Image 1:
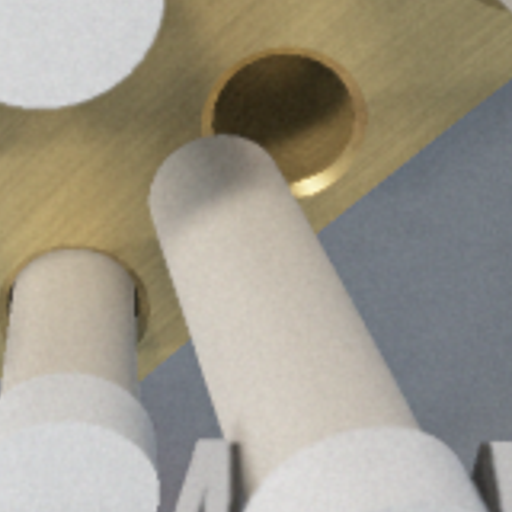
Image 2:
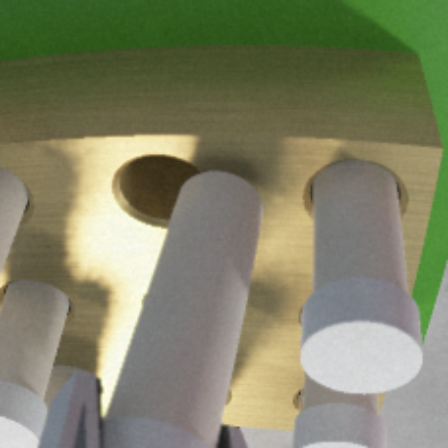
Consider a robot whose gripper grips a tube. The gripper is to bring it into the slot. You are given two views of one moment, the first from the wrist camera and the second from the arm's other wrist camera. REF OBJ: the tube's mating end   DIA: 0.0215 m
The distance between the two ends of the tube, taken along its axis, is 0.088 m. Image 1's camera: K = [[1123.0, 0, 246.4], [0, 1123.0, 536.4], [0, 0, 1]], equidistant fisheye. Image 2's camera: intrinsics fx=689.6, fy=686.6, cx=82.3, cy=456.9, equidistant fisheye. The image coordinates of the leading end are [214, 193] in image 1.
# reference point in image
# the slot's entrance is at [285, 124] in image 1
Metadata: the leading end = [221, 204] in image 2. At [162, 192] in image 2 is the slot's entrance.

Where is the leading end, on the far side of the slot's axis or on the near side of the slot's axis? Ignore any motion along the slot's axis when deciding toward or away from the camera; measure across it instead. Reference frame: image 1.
far side
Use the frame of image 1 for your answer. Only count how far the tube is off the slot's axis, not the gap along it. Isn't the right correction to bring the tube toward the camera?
Yes
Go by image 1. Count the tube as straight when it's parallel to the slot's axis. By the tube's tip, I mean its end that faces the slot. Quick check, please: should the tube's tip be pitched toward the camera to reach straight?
No
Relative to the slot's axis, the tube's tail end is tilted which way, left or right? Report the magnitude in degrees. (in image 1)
right, 6°
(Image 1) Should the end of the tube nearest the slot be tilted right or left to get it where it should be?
right
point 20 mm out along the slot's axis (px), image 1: [303, 175]
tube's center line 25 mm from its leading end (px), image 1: [249, 272]
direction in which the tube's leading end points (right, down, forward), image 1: [-0.22, -0.69, 0.69]
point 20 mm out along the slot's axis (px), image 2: [151, 248]
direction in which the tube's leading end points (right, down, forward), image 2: [0.29, -0.83, 0.48]
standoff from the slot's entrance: 0.4 cm
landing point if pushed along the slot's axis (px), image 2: [222, 194]
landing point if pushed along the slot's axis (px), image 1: [213, 183]
